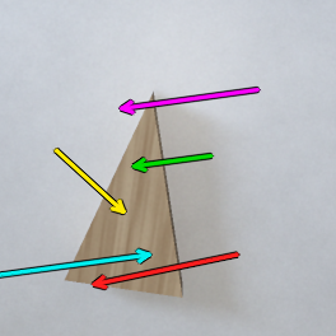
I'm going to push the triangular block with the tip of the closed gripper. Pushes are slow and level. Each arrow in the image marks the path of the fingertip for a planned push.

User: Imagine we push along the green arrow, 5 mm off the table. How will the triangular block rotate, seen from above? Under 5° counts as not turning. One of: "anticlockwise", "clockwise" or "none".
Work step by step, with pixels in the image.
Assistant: The push goes from [211, 155] to [134, 166].
In the image, it goes mostly left.
The center of mass is at [133, 222].
The push's line passes above the center of mass.
Pushing left, above the center of mass, turns it counterclockwise.
Answer: anticlockwise
